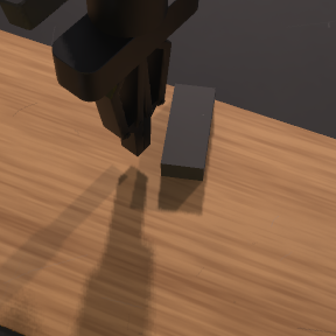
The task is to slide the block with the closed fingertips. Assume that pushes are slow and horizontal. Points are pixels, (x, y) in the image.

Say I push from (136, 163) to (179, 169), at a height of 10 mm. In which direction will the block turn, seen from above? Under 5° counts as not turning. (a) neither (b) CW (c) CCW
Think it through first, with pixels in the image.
In the image, it goes mostly right.
The center of mass is at (188, 131).
The push's line passes below the center of mass.
Pushing right, below the center of mass, turns it counterclockwise.
Answer: c
